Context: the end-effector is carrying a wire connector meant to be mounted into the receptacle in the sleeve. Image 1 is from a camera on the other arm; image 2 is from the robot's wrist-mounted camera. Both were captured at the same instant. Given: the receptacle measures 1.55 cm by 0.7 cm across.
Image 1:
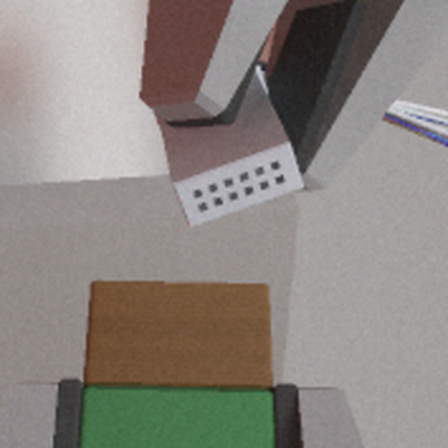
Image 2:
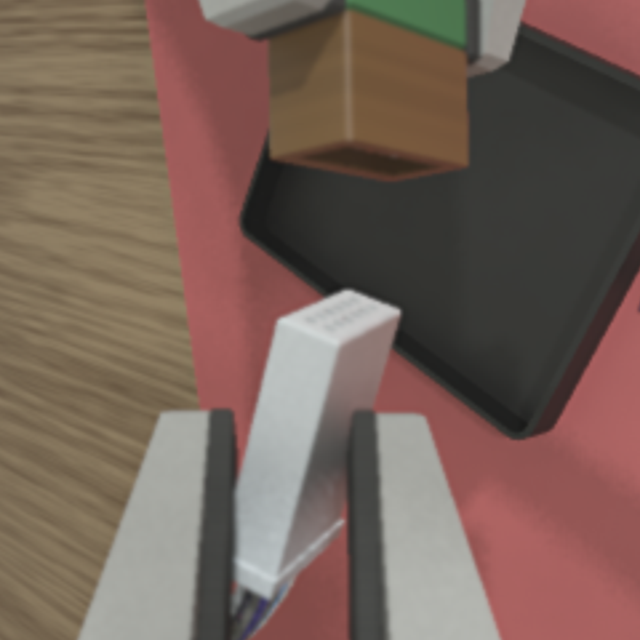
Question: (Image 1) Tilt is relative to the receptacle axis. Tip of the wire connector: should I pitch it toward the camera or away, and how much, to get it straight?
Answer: Away, 27°
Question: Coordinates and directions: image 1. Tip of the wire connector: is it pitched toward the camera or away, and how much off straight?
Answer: Toward, 27°
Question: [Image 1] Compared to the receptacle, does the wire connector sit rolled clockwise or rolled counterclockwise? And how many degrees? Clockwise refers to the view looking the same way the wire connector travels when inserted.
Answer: clockwise, 19 deg
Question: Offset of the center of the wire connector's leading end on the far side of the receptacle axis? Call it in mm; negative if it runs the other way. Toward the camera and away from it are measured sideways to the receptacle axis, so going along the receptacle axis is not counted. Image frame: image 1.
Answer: -1
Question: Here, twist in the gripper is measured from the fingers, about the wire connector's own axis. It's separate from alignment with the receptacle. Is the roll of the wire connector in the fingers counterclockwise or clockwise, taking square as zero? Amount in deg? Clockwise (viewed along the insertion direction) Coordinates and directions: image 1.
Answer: counterclockwise, 28 deg
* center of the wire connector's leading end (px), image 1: (238, 186)
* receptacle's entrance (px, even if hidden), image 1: (179, 307)
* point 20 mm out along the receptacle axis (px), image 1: (182, 169)
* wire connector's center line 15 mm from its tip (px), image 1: (222, 137)
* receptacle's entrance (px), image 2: (372, 162)
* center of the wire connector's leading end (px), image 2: (343, 313)
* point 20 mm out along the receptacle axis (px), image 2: (376, 353)
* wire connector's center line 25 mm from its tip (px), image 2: (286, 526)
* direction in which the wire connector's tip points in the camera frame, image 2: [0.23, -0.90, -0.37]
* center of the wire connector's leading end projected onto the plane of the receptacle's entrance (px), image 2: (339, 150)
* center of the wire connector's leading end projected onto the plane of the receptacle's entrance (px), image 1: (240, 301)
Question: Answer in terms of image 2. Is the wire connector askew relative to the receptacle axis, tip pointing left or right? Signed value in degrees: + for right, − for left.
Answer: 16
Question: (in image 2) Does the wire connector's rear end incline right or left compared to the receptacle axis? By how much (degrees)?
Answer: left, 16 deg
